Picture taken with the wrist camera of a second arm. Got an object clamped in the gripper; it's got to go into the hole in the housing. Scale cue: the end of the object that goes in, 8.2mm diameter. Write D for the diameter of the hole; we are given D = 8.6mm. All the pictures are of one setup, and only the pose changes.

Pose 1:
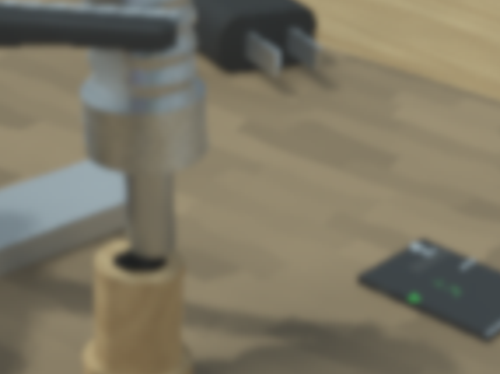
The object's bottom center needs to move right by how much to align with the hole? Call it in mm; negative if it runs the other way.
-2

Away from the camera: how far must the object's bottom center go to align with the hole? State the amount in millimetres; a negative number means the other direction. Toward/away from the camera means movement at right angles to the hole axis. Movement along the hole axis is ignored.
-2

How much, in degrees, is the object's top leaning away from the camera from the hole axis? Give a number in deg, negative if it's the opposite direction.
0

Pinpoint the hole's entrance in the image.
[139, 261]

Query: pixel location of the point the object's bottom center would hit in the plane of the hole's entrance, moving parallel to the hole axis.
[152, 256]

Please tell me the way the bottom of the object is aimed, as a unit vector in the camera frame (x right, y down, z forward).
[-0.01, 0.80, 0.60]

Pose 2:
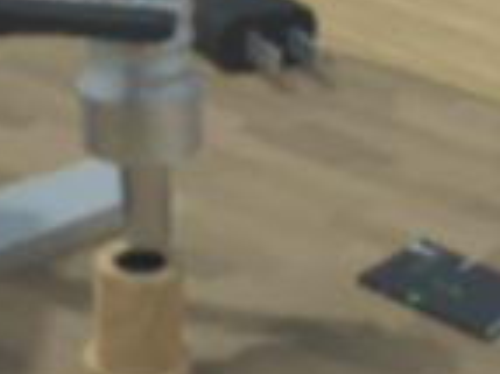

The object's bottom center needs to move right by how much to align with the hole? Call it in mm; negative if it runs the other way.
-1

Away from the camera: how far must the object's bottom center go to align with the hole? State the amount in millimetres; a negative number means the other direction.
-2

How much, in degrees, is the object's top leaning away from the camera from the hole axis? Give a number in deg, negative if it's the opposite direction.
0

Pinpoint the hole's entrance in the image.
[139, 261]

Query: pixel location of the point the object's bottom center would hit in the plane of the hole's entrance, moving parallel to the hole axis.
[147, 254]

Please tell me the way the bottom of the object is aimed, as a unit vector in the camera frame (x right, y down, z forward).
[-0.02, 0.81, 0.58]

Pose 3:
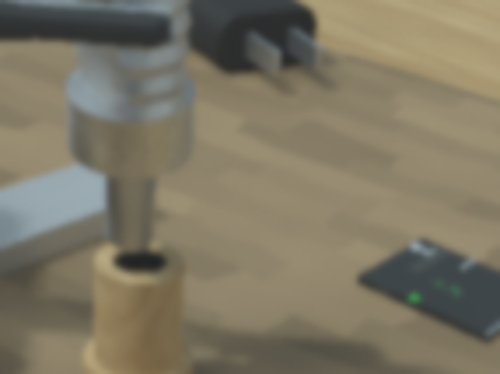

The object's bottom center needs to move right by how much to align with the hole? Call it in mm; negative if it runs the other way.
+2

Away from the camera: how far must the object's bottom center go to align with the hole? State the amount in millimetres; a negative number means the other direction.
0

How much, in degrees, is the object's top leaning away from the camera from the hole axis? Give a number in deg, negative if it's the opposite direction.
-7

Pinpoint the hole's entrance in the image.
[139, 261]

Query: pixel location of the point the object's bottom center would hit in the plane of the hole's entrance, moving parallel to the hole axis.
[130, 261]

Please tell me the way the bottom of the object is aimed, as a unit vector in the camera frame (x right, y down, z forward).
[-0.09, 0.73, 0.68]

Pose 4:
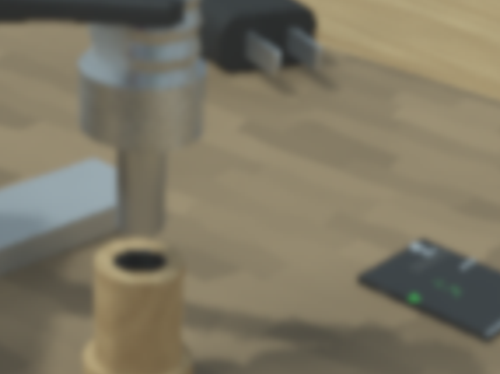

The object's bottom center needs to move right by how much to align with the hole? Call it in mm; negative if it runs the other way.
0

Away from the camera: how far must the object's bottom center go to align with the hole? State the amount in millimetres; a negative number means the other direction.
0

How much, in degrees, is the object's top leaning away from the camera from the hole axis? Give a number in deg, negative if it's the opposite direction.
0

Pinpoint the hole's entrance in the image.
[139, 261]

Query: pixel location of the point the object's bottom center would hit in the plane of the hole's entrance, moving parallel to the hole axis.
[139, 261]

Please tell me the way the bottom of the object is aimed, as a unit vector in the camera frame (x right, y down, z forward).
[-0.08, 0.81, 0.58]

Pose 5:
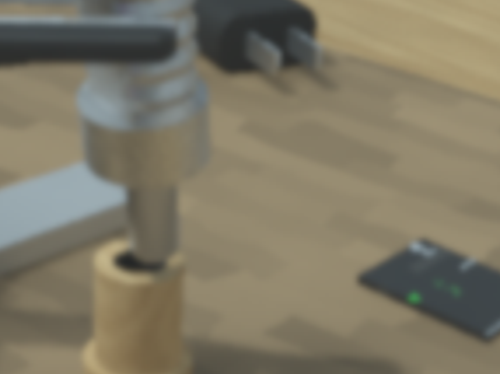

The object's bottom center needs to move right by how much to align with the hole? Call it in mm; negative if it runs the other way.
-3

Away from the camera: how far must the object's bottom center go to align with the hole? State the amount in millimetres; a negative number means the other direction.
+5

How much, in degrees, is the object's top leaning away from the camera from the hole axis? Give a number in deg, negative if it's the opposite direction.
-8

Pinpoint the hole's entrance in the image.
[139, 261]

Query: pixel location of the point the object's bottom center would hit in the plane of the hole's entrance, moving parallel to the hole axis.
[155, 278]

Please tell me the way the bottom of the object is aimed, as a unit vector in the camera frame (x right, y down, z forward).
[0.00, 0.72, 0.69]

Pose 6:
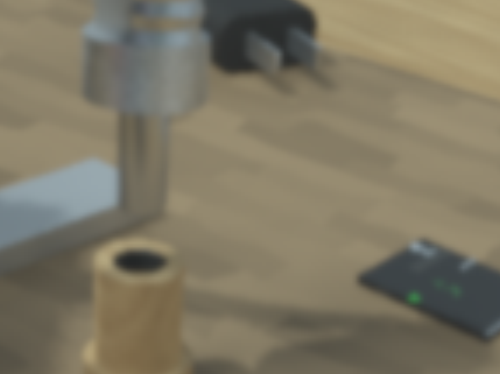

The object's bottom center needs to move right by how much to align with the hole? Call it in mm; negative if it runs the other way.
0

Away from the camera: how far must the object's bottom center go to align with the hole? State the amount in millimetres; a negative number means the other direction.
+1

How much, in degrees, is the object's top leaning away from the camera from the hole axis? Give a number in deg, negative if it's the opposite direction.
+8

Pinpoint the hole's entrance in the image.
[139, 261]

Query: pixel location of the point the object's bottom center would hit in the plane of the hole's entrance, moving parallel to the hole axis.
[140, 265]

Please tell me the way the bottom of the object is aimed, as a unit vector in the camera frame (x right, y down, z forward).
[-0.08, 0.88, 0.47]
